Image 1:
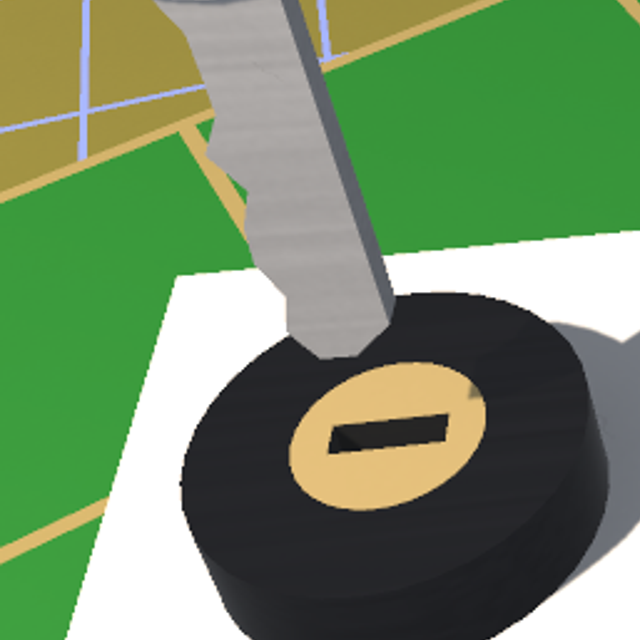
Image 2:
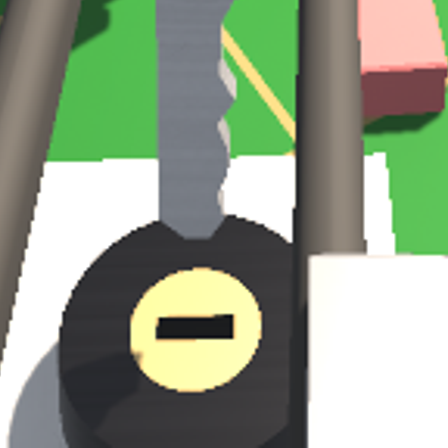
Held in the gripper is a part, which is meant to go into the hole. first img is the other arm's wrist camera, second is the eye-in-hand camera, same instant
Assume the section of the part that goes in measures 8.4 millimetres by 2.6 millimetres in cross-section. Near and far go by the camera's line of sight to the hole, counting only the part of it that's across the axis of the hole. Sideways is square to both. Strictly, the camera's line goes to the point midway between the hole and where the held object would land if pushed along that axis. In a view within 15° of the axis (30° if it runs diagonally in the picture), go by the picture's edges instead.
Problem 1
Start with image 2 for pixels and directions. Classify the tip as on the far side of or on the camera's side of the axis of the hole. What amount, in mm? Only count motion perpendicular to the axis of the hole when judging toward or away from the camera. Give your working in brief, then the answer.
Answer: Image 2: tip at (198, 227), hole at (195, 327)
Image 1: tip at (342, 343), hole at (388, 433)
Let g be the gap along the axis, d the offset away from image 2's camera, and s the offset to the right in image 2
s ≈ 0.2 mm
In image 2 it looks 9.4 mm out along the axis: 0.59 g + 0.81 d = 9.4
In image 1 it looks 7.3 mm out along the axis: 0.69 g - 0.68 d + 0.24 s = 7.3
Solving: g = 12.8 mm, d = 2.3 mm
Answer: far side, 2.3 mm

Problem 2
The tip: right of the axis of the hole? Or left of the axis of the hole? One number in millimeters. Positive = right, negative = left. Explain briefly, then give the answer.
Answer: Tip at (198, 227), hole at (195, 327)
Gap along the axis ≈ 12.8 mm
Pushed straight in, it lands at (197, 308)
Its miss has a component of 1.6 px right
Scale that way ≈ 9.02 px/mm
Offset = 1.6 / 9.02 = 0.2 mm
Answer: 0.2

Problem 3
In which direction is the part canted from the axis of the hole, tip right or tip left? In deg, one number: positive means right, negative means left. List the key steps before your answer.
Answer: Tip at (198, 227)
30 mm back along its center line: (200, 16)
If it were straight, that would be at (200, 16)
The difference has a component of 0.0 px left
At about 10.05 px/mm, that's 0.0 / 10.05 = 0.0 mm
Its tail end leans asin(0.0 / 30) = 0° that way
Answer: 0

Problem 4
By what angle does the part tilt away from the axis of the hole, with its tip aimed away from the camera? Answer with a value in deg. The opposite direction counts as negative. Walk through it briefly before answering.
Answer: If it were straight, the part would be seen about 39° from end-on
It's seen about 39° from end-on
Its tail end leans 39 - 39 = 0°
Answer: 0
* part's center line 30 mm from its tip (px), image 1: (227, 23)
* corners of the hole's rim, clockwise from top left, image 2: (156, 317), (235, 314), (235, 338), (155, 341)
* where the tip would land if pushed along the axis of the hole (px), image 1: (383, 458)
